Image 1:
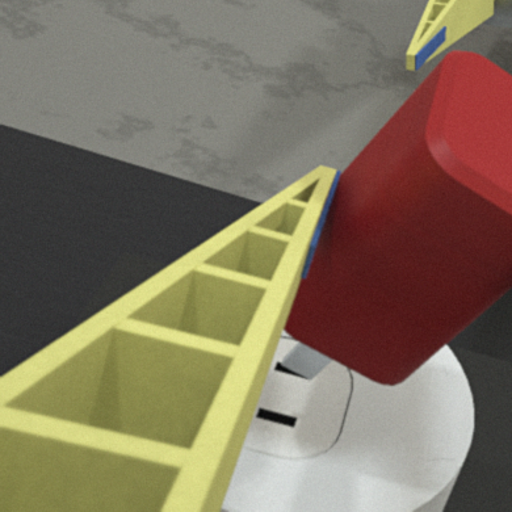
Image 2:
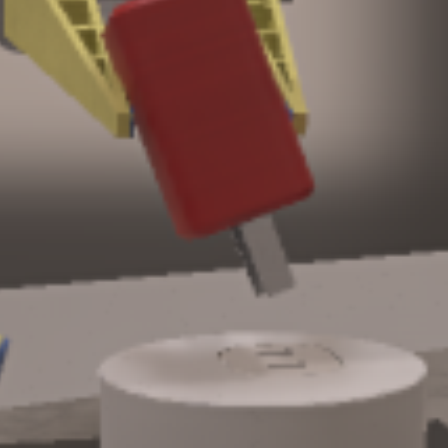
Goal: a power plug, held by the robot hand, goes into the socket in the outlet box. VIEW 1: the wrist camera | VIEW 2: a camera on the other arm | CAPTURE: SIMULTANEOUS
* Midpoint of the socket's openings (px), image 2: (280, 358)
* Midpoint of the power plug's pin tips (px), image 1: (305, 342)
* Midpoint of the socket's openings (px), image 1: (285, 393)
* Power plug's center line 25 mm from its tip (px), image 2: (233, 179)

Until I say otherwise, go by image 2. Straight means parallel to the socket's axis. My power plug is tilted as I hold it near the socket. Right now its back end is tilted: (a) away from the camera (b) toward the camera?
a

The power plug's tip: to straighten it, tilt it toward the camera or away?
Away, by 5°.
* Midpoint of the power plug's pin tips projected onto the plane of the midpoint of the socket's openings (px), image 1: (289, 397)
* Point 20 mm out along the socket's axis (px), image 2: (280, 264)
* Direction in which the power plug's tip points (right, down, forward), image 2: [0.35, 0.93, 0.10]
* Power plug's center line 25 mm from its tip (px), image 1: (377, 270)

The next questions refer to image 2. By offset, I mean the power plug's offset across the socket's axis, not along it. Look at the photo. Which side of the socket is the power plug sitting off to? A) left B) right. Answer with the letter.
A

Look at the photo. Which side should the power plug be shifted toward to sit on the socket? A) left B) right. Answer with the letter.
B
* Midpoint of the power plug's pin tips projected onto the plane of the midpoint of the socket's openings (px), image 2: (275, 358)
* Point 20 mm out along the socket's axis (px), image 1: (308, 315)
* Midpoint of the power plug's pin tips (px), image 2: (275, 291)

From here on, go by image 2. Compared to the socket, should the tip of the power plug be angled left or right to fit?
Left.

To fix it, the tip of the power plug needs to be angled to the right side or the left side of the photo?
It needs to be angled to the left side.

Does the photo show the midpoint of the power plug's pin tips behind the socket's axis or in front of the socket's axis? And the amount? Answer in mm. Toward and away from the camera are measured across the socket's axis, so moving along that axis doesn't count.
0.5 mm behind

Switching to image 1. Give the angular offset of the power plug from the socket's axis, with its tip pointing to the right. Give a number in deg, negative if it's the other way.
-19

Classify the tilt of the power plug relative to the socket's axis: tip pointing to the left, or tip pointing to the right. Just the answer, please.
Left
